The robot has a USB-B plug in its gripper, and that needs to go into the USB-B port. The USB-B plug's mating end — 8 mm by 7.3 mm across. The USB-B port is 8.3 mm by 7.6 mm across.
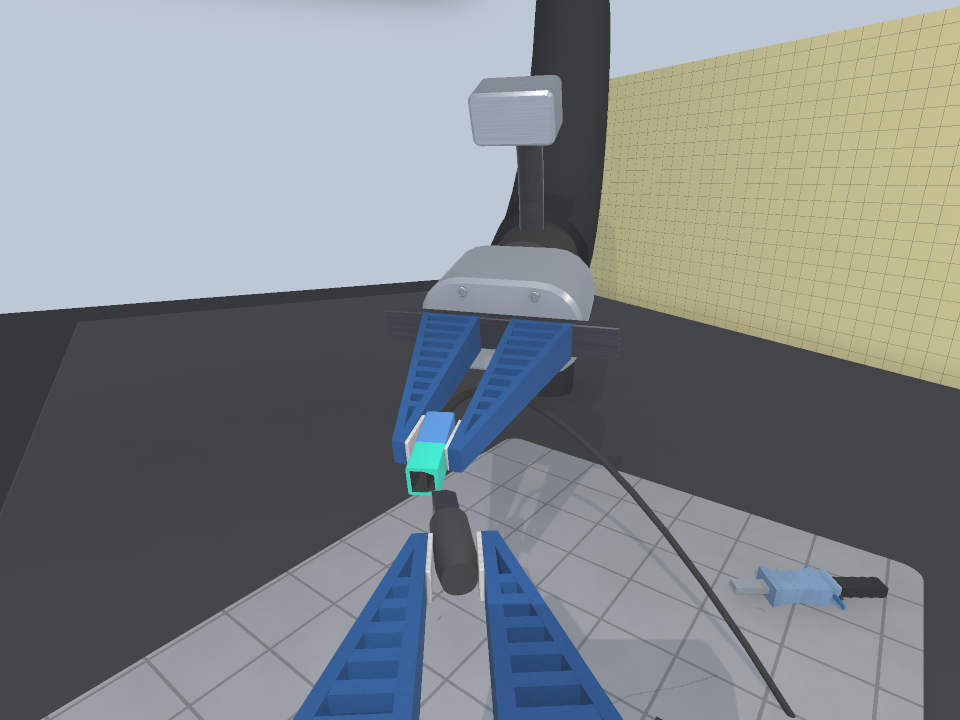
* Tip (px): (443, 500)
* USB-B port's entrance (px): (422, 482)
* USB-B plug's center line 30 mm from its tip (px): (457, 566)
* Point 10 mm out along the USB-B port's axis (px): (415, 504)
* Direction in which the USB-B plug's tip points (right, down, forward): [-0.16, -0.32, 0.93]
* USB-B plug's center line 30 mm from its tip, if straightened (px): (422, 581)
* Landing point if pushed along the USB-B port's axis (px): (446, 492)
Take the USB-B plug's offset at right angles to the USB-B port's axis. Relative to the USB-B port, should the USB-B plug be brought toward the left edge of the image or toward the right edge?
It should be brought toward the left edge.
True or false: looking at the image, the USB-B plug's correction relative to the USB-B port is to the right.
False
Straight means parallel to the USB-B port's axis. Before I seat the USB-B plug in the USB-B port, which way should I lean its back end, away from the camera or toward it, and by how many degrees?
Away from the camera, by 14 degrees.
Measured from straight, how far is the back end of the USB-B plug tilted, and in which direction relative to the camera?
14°, toward the camera
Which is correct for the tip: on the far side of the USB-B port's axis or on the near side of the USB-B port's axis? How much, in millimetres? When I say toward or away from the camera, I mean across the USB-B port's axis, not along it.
Far side, 1.3 mm
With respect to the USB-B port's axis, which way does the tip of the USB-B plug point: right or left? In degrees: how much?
Left, 14°
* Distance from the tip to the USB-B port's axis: 8.0 mm
